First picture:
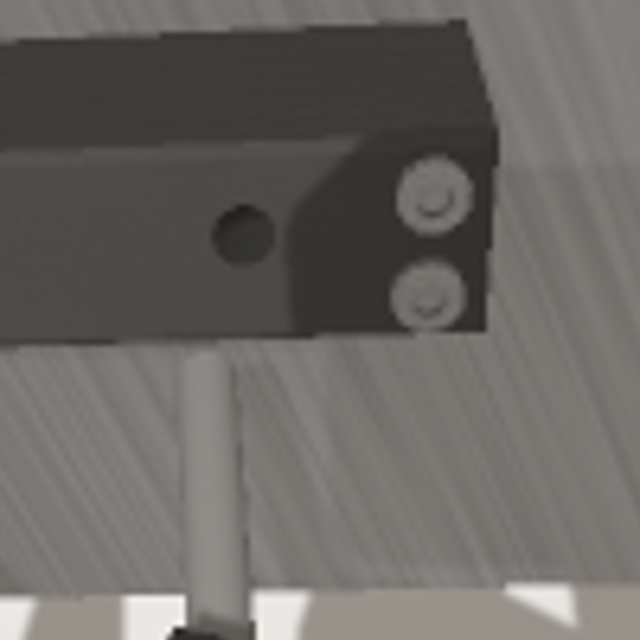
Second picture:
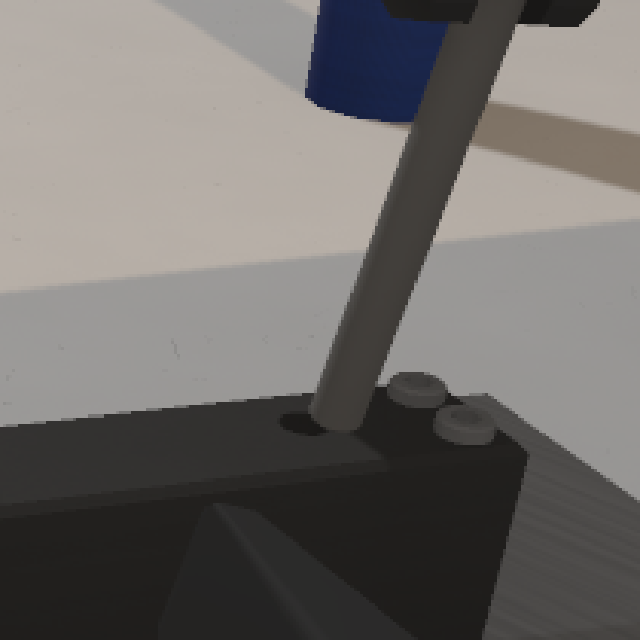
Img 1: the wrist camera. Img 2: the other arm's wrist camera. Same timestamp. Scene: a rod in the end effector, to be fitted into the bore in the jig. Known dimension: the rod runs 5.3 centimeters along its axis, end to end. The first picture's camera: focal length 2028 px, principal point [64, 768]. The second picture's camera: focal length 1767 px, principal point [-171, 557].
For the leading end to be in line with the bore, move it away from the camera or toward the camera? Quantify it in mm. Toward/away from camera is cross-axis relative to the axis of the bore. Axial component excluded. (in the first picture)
10.1 mm toward

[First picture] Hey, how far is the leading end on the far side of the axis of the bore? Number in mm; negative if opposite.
10.1

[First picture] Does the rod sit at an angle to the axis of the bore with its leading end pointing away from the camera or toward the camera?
toward

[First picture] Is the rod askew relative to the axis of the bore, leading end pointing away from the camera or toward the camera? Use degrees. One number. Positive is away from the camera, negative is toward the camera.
-11.4

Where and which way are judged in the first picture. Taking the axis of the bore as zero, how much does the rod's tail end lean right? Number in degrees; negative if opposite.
1.6

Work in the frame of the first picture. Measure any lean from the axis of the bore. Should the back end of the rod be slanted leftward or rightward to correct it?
It should be slanted leftward.
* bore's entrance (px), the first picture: [243, 236]
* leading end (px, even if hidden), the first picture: [205, 372]
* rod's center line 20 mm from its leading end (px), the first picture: [214, 529]
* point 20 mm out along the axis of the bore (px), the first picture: [248, 342]
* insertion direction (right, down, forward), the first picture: [0.05, -0.63, 0.78]
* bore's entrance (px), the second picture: [304, 423]
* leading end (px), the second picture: [333, 419]
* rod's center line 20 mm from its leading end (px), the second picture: [396, 252]
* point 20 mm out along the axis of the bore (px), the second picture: [336, 251]
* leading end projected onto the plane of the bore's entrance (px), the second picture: [324, 469]
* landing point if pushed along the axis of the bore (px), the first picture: [205, 342]

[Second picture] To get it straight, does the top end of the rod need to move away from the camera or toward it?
Away

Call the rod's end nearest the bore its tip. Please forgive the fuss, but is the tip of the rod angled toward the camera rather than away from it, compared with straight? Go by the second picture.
No
